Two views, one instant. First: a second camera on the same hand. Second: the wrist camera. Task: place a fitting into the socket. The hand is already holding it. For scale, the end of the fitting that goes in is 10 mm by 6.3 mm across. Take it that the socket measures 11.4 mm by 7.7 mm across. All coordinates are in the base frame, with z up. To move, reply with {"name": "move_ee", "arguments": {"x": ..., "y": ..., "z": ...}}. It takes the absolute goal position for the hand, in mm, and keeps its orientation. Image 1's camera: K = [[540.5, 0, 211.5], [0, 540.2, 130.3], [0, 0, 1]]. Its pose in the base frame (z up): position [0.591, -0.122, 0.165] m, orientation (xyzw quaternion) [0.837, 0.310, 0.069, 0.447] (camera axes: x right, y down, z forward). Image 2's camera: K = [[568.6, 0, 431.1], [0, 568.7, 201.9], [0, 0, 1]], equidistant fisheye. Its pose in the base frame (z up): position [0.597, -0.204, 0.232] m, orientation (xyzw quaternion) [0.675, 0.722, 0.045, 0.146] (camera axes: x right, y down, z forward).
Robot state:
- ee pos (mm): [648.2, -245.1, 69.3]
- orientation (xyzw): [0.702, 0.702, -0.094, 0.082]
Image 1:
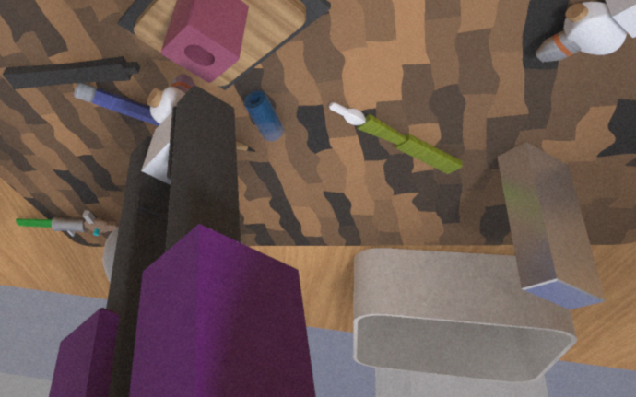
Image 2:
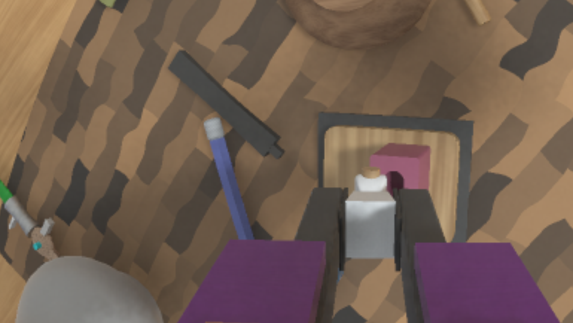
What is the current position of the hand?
[648.2, -245.1, 69.3]
